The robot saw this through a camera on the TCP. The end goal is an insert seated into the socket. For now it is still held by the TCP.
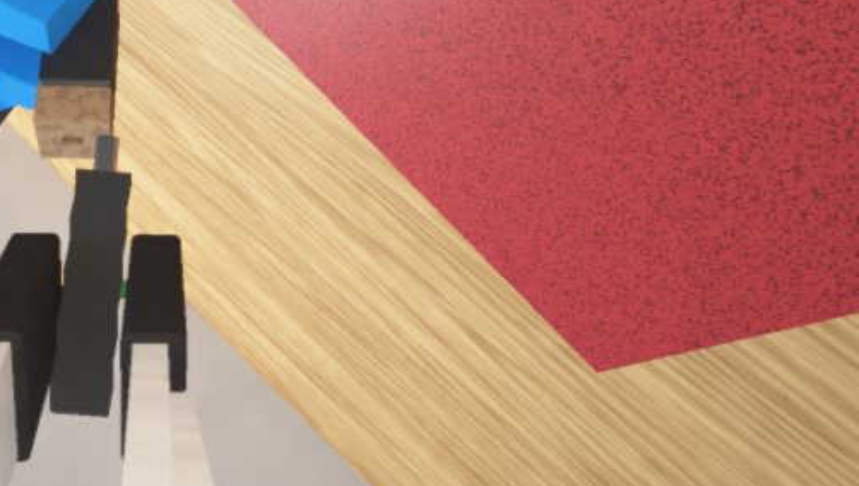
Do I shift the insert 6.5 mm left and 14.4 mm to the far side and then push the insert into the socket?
No. Tilt the insert's rear end 13° to the near side, pivoting on its tip. Turn it 3° counterclockwise, as seen from its rear end. Then make that move, and guide it straight in.
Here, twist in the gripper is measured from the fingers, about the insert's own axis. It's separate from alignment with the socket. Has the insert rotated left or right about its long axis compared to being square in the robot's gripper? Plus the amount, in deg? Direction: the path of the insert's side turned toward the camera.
Hard to tell from this view: probably between 12° left and 20° right. I'd look again from closer, or from another side.
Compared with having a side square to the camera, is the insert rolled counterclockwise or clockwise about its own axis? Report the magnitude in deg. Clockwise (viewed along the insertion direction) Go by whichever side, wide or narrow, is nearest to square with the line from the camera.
Hard to tell from this view: probably between 13° clockwise and 19° counterclockwise. A closer look or another angle would help.
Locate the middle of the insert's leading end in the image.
(108, 137)
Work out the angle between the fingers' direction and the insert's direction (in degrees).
51°
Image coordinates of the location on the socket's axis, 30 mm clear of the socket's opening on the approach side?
(61, 270)
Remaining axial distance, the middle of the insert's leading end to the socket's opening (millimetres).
9.7 mm
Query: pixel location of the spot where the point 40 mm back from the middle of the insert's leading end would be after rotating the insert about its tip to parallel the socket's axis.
(95, 344)
